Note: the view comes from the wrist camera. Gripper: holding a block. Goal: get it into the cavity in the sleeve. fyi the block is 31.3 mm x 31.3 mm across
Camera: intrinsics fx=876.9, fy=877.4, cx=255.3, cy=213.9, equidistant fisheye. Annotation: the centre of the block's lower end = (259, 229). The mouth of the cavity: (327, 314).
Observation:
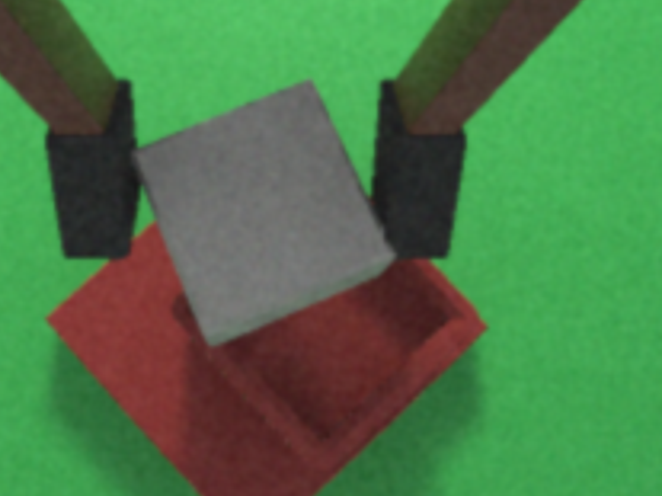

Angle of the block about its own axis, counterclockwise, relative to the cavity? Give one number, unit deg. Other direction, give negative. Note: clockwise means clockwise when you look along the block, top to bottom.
-19

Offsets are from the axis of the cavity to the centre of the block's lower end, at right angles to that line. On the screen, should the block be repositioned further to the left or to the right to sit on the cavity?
It should be repositioned further to the right.

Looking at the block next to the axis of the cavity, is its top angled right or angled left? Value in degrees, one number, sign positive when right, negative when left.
0

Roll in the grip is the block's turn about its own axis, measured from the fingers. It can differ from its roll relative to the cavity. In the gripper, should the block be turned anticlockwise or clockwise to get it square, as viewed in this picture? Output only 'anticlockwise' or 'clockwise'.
clockwise

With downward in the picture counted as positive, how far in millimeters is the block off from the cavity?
-14 mm

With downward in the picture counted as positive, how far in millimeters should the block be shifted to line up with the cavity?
+14 mm
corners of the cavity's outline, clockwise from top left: (198, 309), (330, 189), (453, 318), (323, 443)
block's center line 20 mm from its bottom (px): (260, 202)
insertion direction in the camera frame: [0.00, 0.22, 0.97]
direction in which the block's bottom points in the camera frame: [0.00, 0.22, 0.97]

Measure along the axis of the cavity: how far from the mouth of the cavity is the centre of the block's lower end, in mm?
Can't tell exactly when looking along the axis: probably 2 to 18 mm. A side view would help.
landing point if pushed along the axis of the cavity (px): (259, 238)
